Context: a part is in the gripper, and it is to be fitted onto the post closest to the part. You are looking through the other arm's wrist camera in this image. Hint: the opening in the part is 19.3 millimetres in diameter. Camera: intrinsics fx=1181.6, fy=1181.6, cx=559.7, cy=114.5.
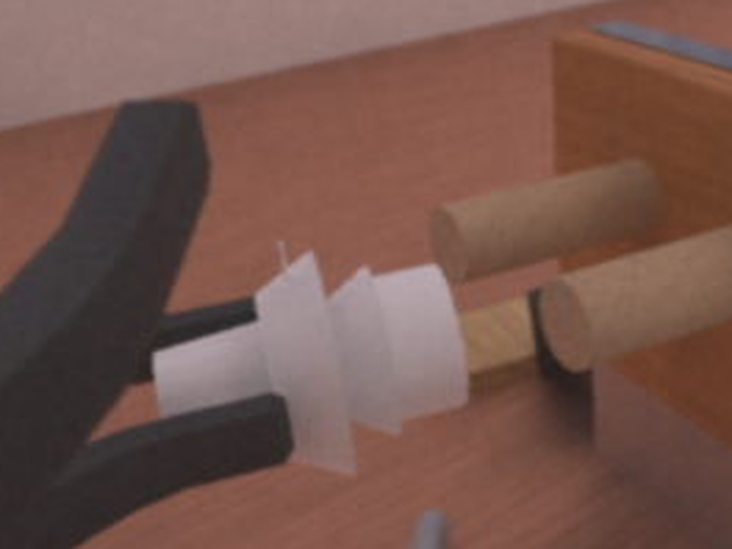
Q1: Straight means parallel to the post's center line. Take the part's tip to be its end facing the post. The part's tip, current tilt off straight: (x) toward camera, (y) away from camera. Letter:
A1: x
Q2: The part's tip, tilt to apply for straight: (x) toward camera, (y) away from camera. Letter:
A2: y
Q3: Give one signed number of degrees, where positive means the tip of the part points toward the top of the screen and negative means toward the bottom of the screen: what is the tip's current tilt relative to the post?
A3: -4
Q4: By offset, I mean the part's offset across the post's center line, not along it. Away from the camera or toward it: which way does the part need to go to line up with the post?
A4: toward
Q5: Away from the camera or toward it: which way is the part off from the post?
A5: away
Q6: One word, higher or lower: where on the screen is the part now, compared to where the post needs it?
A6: higher
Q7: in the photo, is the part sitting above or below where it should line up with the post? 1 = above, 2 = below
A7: 1
